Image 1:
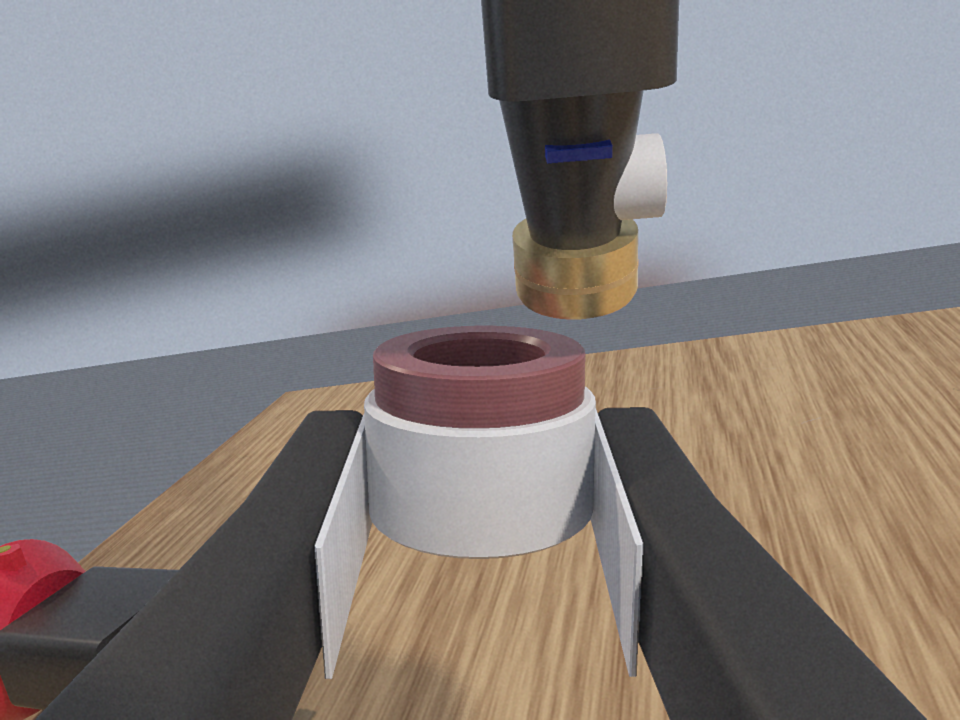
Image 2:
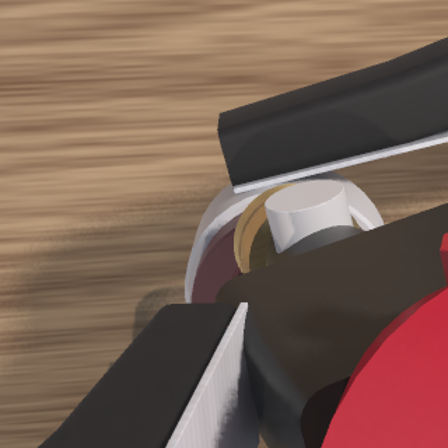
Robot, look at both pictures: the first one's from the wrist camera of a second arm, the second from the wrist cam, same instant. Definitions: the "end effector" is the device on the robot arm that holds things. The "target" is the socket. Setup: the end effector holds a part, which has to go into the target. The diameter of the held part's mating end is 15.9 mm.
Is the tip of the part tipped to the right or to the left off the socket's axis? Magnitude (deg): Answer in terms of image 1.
3 degrees right
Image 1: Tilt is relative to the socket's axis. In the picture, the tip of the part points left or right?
right
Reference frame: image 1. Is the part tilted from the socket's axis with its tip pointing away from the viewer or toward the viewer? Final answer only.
Away
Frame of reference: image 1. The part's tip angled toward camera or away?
away
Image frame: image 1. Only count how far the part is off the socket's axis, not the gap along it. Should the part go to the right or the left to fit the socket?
It should go to the left.
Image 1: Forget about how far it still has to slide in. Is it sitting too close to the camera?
Yes
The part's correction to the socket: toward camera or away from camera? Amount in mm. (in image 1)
Away from camera, 2.4 mm.
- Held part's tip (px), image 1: [576, 291]
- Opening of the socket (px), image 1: [479, 347]
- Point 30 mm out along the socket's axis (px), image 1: [476, 123]
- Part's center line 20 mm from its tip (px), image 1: [572, 144]
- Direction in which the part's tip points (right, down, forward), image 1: [0.08, 0.85, 0.53]
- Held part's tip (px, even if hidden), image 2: [288, 237]
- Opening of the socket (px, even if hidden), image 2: [291, 307]
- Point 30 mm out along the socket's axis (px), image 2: [289, 391]
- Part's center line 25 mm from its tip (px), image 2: [349, 296]
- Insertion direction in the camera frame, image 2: [-0.13, -0.30, 0.95]
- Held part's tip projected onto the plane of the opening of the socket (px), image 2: [289, 220]
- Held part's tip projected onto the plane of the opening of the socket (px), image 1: [575, 352]
